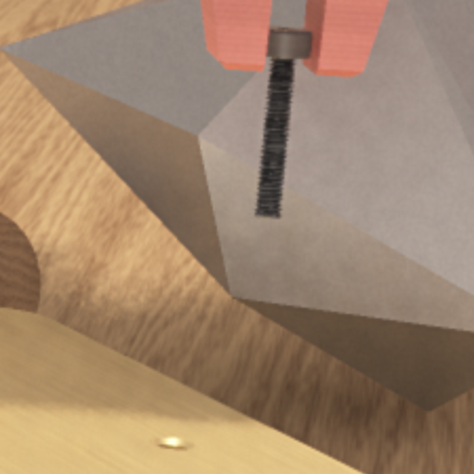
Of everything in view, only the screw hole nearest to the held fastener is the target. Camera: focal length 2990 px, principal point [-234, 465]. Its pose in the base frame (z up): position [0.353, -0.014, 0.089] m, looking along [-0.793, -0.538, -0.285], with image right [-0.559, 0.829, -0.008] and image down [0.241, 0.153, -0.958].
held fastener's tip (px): [267, 217]
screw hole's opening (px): [172, 443]
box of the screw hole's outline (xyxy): [155, 439, 189, 448]
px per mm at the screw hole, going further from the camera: 2.2
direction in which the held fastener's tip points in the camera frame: [-0.06, 0.97, 0.24]
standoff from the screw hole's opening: 24.1 mm
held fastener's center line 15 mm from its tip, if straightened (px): [283, 78]
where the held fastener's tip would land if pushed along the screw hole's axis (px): [243, 433]

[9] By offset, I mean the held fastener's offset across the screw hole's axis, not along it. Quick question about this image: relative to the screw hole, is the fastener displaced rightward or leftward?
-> It's displaced rightward.

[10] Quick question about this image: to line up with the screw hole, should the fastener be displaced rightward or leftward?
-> It should be displaced leftward.

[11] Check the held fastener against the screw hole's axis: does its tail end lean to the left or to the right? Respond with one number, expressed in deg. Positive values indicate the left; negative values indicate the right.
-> 1

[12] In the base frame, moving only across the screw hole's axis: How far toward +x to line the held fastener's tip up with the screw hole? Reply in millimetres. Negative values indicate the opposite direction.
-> 10.6

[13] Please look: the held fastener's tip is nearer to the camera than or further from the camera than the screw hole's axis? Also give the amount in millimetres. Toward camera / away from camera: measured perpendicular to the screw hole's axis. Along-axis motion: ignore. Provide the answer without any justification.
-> 8.3 mm further

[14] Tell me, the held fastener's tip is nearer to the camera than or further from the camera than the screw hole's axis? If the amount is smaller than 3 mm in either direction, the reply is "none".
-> further

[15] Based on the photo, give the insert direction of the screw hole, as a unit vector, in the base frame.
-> [0.07, -0.05, -1.00]

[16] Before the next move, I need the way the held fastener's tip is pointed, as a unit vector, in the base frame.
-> [0.08, -0.03, -1.00]
